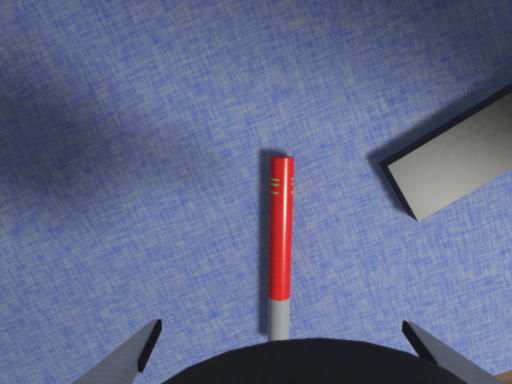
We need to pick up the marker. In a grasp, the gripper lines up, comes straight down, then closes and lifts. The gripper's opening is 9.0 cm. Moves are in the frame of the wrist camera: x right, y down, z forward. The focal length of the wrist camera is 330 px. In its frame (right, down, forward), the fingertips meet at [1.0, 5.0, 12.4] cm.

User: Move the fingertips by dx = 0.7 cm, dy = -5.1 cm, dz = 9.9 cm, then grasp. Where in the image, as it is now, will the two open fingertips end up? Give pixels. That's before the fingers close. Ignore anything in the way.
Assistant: [214, 190] and [347, 191]

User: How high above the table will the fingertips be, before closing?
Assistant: 0.8 cm

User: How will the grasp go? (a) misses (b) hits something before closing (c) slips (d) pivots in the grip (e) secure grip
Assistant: e

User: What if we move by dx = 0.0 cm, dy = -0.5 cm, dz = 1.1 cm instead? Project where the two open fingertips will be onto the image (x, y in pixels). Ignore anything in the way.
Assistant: [169, 301] and [390, 303]

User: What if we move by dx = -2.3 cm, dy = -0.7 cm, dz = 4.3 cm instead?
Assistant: [140, 275] and [319, 277]

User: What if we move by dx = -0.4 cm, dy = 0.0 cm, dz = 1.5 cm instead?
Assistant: [162, 309] and [376, 311]

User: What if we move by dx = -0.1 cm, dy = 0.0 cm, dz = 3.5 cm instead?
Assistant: [181, 294] and [367, 295]
